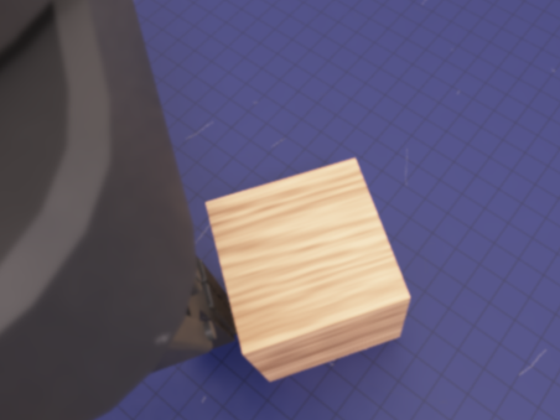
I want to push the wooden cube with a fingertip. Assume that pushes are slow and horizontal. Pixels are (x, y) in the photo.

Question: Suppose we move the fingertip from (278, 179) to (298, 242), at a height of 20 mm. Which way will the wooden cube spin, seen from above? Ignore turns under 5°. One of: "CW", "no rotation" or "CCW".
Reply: no rotation
